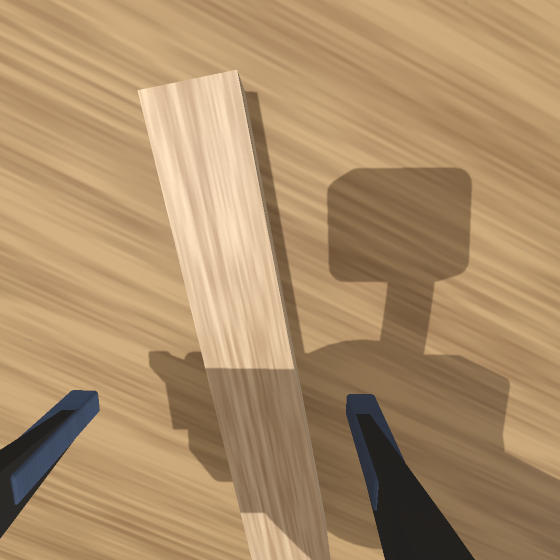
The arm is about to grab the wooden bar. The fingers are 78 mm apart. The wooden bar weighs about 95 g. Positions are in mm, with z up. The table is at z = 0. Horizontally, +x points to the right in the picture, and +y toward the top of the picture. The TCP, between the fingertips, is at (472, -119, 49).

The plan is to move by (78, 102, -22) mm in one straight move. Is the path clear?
Yes

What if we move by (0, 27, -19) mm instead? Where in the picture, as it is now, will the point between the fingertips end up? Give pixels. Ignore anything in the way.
(228, 304)

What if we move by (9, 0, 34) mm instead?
(236, 483)

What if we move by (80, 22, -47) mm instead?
(427, 298)

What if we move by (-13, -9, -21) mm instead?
(199, 394)
